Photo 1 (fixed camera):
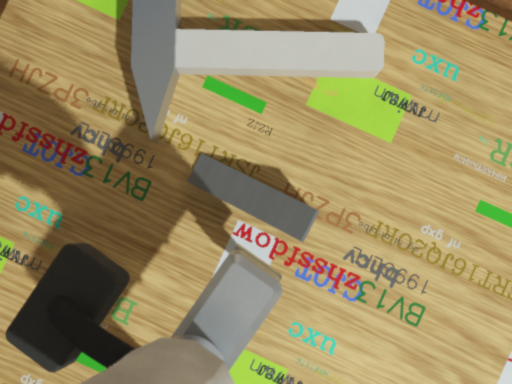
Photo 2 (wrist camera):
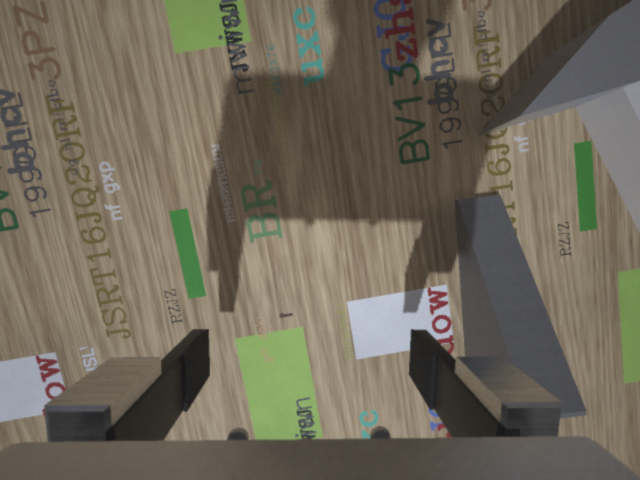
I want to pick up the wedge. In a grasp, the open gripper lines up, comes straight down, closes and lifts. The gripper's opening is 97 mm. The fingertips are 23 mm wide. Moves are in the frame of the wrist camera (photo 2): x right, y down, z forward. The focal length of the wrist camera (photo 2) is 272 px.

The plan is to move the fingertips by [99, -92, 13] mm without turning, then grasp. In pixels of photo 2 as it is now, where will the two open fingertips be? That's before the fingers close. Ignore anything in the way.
[407, 167] and [585, 170]

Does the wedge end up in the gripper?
No.

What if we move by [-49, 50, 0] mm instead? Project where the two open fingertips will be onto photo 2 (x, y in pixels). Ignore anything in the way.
[108, 455] and [310, 452]

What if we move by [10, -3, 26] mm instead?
[245, 328] and [411, 329]
